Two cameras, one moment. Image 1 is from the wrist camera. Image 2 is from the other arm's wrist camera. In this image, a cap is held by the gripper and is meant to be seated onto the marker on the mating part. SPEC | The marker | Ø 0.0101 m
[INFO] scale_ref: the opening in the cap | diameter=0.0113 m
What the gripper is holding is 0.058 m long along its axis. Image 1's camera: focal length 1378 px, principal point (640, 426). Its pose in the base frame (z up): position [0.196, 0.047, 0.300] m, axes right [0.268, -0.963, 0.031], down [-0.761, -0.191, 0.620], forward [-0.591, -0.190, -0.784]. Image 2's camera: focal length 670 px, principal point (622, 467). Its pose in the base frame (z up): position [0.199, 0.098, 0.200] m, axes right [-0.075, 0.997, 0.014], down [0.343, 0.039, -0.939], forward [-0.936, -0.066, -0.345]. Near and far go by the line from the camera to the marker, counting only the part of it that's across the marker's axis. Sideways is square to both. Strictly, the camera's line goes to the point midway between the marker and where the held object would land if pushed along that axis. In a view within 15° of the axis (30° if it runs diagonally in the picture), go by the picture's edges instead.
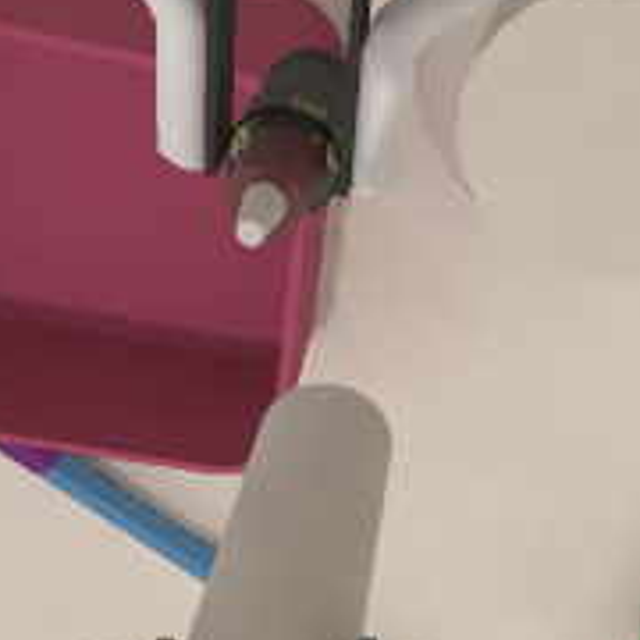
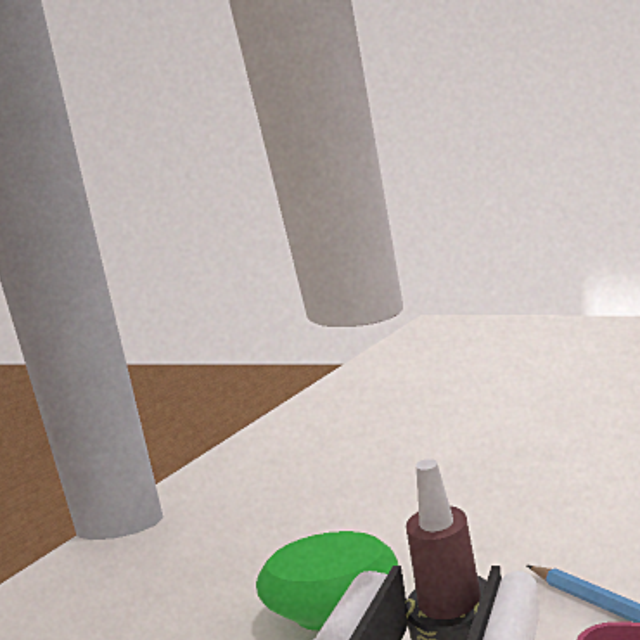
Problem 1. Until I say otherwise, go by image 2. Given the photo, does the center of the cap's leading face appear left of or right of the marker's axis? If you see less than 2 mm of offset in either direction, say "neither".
Left

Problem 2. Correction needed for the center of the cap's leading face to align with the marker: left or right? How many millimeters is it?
6 mm right

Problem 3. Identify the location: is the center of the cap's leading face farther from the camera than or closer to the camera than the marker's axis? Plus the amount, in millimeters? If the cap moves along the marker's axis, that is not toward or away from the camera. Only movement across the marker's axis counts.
18 mm farther

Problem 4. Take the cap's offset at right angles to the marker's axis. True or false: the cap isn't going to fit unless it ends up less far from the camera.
True

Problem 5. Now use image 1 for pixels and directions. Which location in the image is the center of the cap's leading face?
(326, 440)

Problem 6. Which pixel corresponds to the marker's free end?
(249, 233)

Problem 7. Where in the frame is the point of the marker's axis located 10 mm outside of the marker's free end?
(233, 267)

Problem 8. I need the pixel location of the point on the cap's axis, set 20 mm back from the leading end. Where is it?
(301, 543)

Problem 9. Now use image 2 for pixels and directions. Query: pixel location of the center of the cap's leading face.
(356, 312)

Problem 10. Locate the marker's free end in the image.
(426, 464)

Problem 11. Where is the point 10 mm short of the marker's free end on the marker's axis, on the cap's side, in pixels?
(415, 401)

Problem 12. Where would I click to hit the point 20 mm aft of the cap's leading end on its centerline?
(326, 168)

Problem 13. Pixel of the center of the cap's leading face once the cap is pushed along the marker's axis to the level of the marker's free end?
(378, 418)

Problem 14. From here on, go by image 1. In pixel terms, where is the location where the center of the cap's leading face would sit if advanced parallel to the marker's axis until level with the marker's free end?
(345, 367)

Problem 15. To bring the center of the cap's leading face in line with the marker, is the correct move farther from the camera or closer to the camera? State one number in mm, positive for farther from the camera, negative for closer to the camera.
-12

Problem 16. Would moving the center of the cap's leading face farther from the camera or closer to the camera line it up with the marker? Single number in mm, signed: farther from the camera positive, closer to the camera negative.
-12
